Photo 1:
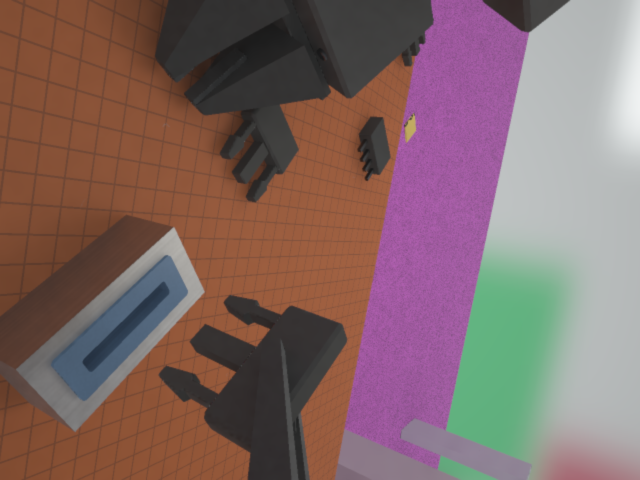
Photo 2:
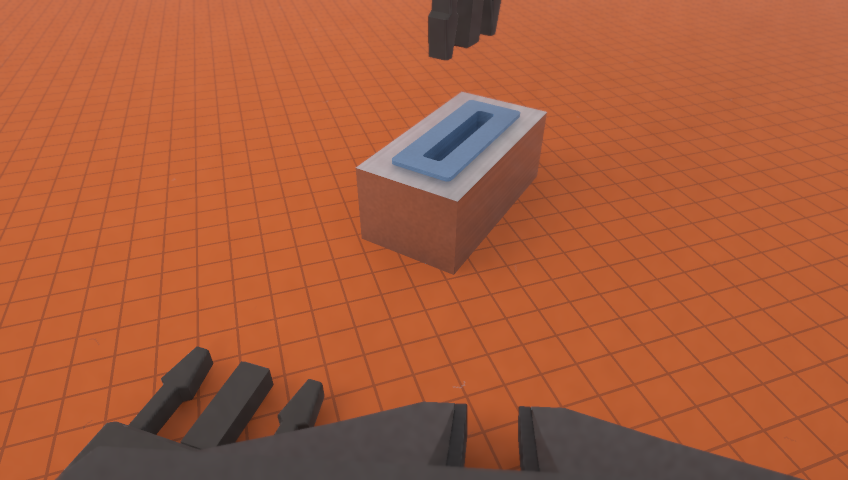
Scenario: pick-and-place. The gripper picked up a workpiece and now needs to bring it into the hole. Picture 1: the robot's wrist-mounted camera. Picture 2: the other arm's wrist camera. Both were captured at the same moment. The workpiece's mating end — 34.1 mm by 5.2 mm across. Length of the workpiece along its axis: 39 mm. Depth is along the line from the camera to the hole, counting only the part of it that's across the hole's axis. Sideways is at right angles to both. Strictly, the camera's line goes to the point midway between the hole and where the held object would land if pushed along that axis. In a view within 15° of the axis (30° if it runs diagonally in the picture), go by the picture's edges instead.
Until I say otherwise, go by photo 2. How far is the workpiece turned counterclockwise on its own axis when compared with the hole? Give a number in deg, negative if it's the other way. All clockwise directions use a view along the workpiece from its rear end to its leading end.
+3
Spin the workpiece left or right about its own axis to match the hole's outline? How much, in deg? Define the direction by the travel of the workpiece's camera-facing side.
3 deg left
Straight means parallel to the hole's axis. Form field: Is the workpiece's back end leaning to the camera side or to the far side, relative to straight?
The back end leans 3° to the far side.
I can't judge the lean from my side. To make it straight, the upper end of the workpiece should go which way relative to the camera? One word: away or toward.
toward
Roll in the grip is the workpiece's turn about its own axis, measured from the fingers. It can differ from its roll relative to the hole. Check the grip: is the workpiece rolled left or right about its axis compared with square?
Right
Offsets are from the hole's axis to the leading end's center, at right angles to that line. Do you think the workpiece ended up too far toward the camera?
Yes
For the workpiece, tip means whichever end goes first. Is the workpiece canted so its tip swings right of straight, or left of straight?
Left
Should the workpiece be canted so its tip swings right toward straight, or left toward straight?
Right
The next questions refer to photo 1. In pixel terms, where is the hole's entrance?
(129, 324)
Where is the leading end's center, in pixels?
(199, 337)
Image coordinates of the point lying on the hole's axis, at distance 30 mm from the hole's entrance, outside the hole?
(199, 353)
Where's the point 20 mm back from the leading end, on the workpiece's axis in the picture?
(250, 361)
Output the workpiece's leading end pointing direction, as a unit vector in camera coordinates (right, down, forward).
[-0.81, -0.22, 0.54]
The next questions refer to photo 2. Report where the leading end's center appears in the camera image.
(464, 44)
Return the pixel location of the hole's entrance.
(460, 133)
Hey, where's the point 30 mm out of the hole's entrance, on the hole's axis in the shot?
(466, 28)
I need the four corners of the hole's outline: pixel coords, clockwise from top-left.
(421, 156), (478, 110), (495, 114), (440, 161)
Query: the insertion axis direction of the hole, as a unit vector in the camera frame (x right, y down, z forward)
[-0.01, 0.79, 0.61]
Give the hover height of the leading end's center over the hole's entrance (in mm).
27.2
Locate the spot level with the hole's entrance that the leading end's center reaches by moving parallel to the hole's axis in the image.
(459, 140)
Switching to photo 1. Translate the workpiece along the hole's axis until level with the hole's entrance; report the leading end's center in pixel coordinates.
(136, 312)
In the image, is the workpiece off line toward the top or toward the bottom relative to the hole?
Toward the top
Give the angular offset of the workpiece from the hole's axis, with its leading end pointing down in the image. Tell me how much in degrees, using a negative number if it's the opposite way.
-3
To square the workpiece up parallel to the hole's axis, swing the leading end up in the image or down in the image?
Down
